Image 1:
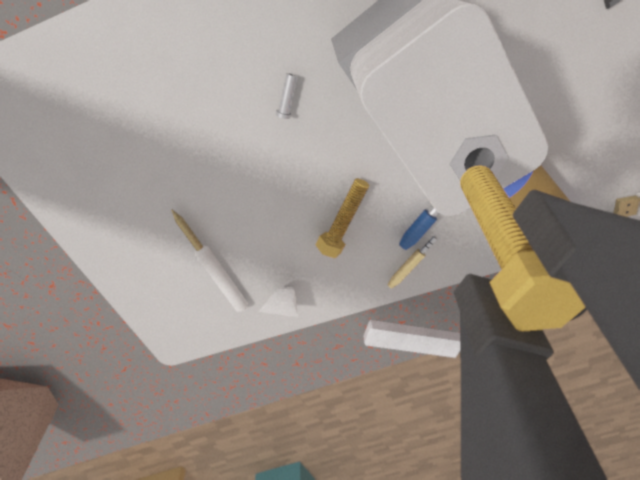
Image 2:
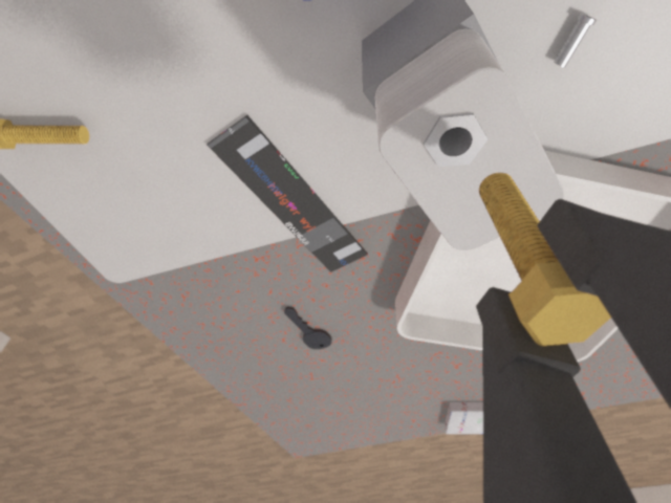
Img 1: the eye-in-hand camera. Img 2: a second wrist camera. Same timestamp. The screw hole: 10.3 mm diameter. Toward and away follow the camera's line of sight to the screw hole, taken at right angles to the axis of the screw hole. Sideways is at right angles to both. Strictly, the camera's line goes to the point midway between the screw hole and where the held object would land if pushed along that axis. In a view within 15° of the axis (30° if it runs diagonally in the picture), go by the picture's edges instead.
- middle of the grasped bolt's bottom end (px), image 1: (476, 179)
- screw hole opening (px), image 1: (479, 161)
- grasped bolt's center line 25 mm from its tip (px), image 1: (504, 230)
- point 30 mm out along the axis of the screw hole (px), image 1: (515, 204)
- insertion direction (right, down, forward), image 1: [-0.03, -0.55, 0.83]
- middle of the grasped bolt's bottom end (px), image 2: (495, 187)
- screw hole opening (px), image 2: (455, 142)
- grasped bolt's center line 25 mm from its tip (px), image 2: (525, 239)
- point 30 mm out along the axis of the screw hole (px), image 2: (474, 198)
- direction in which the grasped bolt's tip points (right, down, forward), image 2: [0.00, -0.61, 0.79]
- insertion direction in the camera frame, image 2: [0.03, -0.67, 0.74]
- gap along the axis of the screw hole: 20.0 mm
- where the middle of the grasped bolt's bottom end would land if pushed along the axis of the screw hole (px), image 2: (480, 151)
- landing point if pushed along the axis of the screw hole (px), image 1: (456, 153)

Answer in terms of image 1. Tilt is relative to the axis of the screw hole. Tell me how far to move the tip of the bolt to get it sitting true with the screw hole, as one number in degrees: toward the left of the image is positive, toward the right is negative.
2°

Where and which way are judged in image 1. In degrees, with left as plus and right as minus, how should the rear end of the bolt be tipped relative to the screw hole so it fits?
-2°

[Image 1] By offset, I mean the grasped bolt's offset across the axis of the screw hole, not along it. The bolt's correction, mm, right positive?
8.4 mm

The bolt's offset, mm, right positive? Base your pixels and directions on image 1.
-8.4 mm

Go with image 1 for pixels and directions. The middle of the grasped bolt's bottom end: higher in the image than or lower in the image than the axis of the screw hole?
higher

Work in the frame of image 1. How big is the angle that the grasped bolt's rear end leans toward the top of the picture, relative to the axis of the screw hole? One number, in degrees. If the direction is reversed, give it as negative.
-4

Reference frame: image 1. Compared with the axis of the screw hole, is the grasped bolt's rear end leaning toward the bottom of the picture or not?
yes

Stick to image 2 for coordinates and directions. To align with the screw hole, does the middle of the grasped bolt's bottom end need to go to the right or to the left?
left

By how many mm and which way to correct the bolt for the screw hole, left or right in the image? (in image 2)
6.1 mm left

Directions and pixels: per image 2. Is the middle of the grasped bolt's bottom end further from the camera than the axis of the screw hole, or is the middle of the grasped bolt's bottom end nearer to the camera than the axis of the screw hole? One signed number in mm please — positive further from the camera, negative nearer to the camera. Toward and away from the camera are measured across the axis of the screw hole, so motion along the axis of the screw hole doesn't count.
6.5

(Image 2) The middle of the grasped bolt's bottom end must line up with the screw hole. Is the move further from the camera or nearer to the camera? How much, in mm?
6.5 mm nearer
